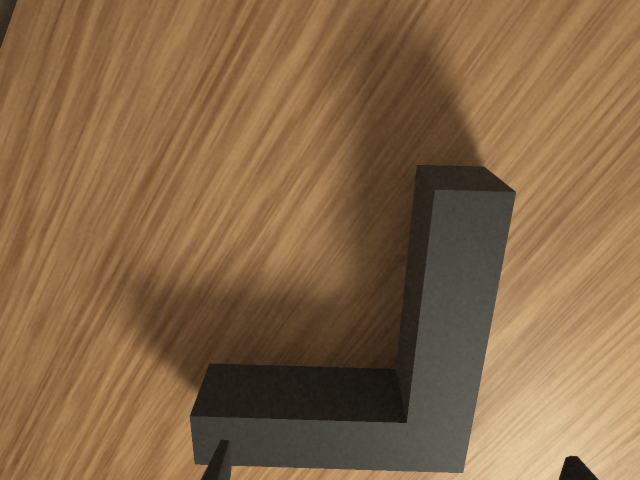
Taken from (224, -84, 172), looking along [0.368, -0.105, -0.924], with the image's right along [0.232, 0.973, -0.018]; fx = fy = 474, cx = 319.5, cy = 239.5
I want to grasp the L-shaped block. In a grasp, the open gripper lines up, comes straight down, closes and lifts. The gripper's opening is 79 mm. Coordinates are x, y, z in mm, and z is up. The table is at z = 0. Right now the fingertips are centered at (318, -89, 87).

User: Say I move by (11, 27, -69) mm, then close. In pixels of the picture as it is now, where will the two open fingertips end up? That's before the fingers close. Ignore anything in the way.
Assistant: (343, 318) and (552, 327)

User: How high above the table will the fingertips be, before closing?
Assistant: 18 mm

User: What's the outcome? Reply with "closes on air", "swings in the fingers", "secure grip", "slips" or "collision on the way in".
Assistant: secure grip

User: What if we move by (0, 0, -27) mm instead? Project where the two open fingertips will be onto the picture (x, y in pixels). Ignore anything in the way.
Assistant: (248, 381) and (519, 393)

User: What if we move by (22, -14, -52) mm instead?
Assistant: (239, 391) and (458, 402)
